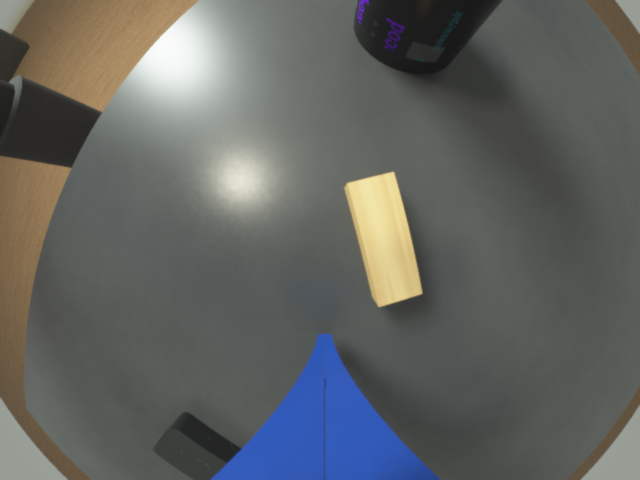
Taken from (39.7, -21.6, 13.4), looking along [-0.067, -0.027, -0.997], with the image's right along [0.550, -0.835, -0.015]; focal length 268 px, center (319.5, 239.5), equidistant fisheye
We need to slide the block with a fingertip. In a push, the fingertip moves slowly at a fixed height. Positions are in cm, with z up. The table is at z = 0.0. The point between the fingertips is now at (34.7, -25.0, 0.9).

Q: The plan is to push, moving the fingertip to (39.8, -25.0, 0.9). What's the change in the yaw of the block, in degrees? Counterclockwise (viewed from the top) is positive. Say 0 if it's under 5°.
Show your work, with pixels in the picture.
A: The push goes from (324, 341) to (384, 260).
In the picture, it goes mostly up.
The center of mass is at (383, 239).
The push's line passes right of the center of mass.
Pushing up, right of the center of mass, turns it counterclockwise.
Answer: 22
